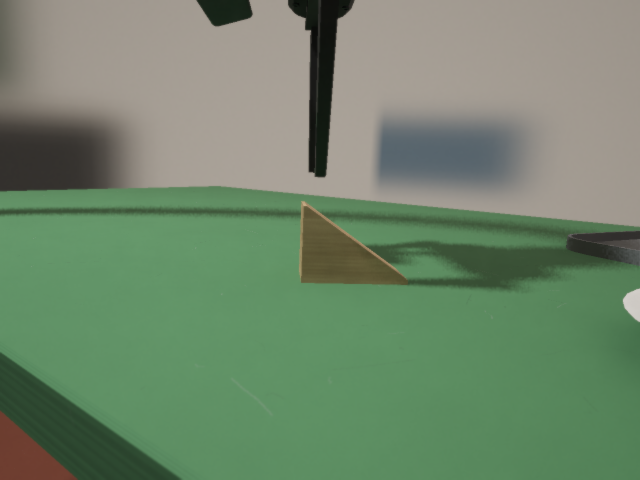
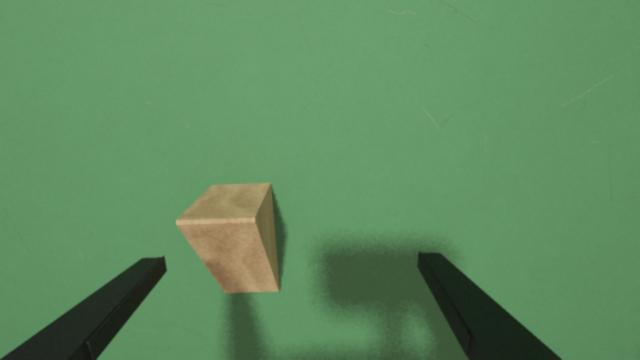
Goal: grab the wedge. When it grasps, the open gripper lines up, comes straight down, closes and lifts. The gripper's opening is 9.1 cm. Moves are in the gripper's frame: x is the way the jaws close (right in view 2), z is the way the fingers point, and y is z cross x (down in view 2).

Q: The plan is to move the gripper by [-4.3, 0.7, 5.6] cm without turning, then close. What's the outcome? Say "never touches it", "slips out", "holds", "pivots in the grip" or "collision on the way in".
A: holds

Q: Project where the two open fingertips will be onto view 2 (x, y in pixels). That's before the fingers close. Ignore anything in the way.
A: [133, 219] and [304, 217]
